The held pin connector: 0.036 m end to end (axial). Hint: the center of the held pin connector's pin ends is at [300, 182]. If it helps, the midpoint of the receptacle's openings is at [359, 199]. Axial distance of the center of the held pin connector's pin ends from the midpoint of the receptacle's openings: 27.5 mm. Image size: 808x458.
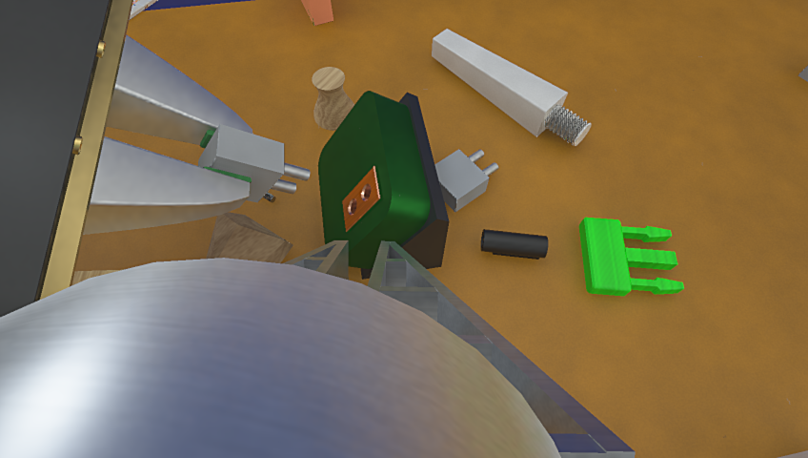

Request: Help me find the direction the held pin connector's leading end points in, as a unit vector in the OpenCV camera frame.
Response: [0.78, 0.18, 0.60]
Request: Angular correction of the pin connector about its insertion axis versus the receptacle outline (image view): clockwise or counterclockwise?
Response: counterclockwise
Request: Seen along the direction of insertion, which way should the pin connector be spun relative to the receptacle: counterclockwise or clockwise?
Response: It should be spun counterclockwise.
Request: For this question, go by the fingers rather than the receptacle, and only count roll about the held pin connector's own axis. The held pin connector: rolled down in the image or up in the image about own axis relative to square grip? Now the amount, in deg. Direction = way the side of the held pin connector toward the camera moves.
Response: 0 degrees
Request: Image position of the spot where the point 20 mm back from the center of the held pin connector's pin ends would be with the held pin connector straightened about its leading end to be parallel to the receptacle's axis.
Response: [250, 170]
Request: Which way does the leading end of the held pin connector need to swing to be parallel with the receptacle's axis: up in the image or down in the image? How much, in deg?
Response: 1 degree up
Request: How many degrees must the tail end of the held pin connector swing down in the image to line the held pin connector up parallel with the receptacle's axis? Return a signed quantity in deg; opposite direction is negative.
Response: 1
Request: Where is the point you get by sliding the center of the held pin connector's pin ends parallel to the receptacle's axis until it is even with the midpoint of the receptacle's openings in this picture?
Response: [359, 195]
